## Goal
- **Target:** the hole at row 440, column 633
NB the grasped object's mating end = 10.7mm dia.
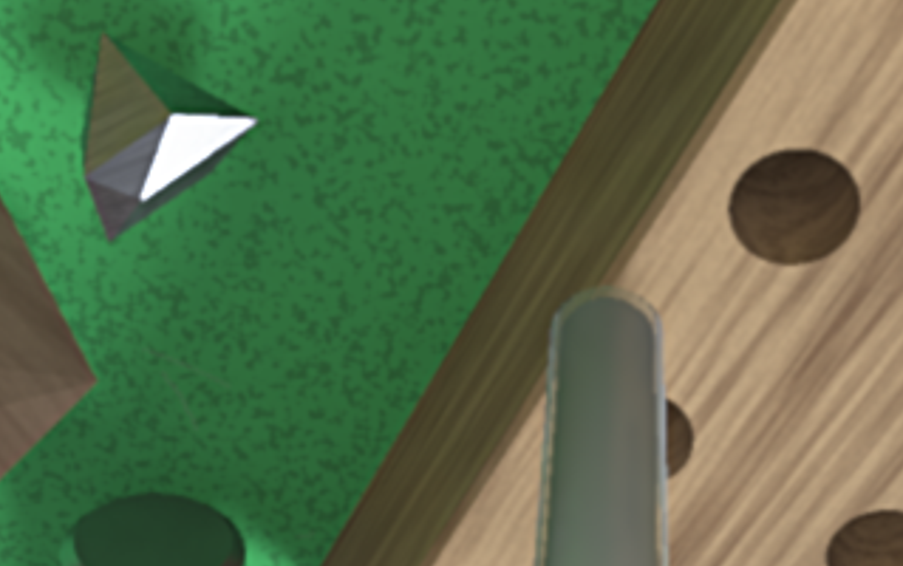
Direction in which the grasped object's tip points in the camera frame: [0.04, -0.59, 0.81]

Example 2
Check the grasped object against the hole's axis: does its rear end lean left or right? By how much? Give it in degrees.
0°

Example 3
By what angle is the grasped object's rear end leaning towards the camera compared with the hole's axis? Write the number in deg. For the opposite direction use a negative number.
0
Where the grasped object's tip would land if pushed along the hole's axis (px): (607, 307)

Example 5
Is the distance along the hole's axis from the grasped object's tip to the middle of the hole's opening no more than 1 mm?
No
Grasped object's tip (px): (607, 329)

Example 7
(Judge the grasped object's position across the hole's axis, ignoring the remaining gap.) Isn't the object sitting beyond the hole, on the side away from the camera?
No
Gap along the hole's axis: 4 mm
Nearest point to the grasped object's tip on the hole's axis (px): (633, 463)
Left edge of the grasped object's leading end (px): (556, 329)
